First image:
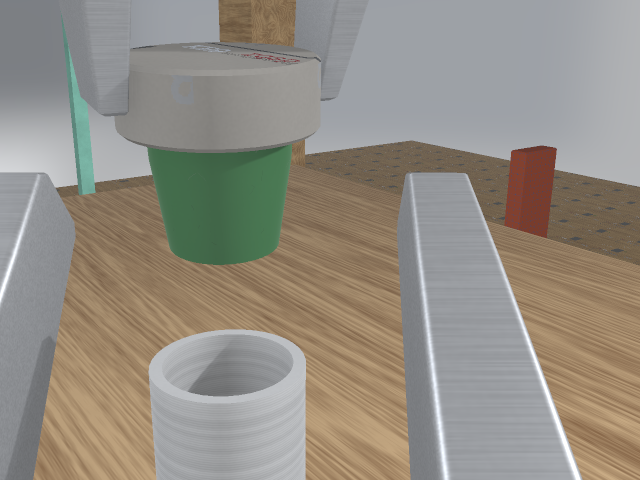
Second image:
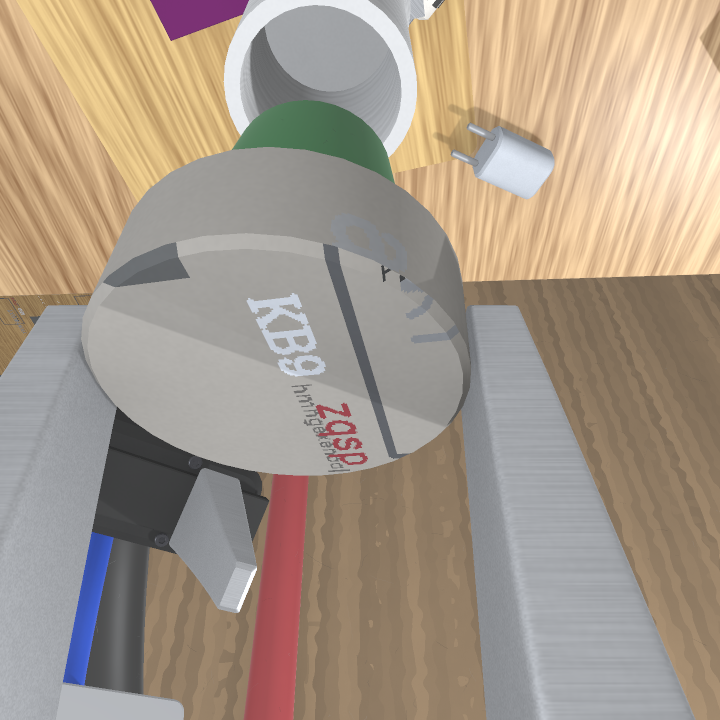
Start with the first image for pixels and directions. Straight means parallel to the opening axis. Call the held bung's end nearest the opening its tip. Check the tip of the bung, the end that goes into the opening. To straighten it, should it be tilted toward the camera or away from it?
Toward the camera
